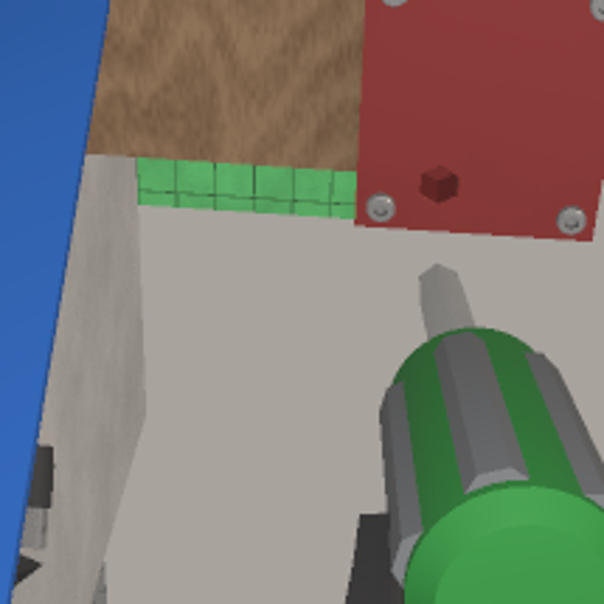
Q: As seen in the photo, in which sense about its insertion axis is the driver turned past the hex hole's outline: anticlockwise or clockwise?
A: anticlockwise
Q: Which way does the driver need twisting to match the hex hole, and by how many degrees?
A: Clockwise, 9°
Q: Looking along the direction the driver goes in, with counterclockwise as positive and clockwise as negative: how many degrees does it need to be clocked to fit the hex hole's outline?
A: -9°
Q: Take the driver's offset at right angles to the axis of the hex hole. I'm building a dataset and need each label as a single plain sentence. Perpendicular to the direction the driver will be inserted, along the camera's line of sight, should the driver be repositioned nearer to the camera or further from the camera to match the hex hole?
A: It should be repositioned further from the camera.
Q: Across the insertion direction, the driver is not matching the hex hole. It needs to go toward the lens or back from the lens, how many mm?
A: Back from the lens, 1.8 mm.
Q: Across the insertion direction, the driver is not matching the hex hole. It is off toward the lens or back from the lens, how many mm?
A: Toward the lens, 1.8 mm.
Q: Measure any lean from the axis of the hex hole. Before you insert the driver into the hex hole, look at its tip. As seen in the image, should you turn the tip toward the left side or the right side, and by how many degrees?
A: The right side, 4 degrees
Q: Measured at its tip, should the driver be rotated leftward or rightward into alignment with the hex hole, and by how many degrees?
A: Rightward, 4°
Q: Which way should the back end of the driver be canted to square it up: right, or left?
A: It should be canted left.
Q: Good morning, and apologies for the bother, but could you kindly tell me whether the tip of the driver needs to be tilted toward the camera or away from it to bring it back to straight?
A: Toward
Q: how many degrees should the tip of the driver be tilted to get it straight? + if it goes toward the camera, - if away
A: +20°
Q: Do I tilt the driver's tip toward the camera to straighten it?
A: Yes.
